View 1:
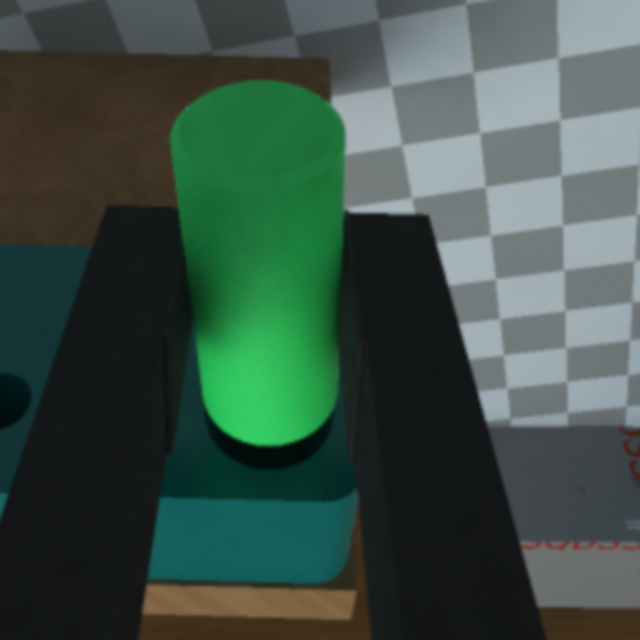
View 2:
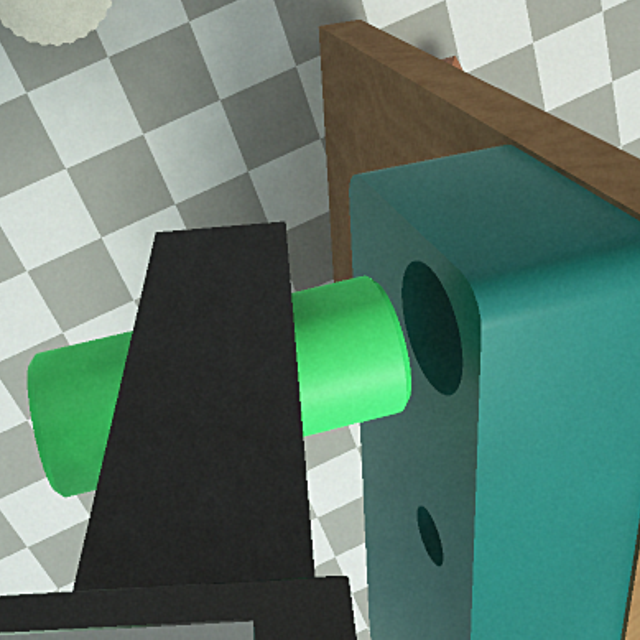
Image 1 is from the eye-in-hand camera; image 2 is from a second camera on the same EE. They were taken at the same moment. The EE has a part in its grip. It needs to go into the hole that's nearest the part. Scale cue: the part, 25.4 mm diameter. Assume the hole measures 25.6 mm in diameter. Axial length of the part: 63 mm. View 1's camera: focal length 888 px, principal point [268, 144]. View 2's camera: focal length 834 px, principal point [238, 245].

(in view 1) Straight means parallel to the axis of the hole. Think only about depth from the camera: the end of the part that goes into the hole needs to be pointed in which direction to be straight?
Away from the camera
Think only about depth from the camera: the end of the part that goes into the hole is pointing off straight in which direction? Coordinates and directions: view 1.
Toward the camera
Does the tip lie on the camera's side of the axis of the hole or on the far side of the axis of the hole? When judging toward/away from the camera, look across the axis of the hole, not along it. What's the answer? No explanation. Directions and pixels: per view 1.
Camera's side
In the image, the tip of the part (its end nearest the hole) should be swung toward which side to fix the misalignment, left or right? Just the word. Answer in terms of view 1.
left
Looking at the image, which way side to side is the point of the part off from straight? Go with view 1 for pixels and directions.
Right
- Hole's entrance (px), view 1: [269, 408]
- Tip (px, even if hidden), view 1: [270, 389]
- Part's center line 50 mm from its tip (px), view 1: [260, 193]
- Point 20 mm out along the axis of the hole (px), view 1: [271, 349]
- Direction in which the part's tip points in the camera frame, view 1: [0.03, 0.77, 0.63]
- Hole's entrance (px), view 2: [430, 327]
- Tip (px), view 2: [387, 341]
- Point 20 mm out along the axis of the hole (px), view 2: [328, 351]
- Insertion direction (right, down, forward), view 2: [0.96, -0.20, 0.17]
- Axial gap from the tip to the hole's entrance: 9.0 mm
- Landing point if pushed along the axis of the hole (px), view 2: [433, 330]
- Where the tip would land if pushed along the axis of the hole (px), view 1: [269, 414]
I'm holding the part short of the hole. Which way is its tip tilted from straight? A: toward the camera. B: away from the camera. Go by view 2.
A
